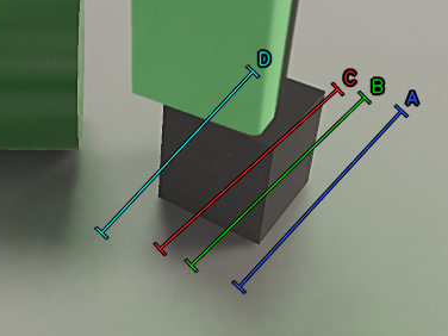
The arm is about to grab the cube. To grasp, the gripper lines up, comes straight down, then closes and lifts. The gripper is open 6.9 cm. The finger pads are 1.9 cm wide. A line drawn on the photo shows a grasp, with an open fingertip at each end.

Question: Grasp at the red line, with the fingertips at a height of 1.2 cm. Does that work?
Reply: Yes
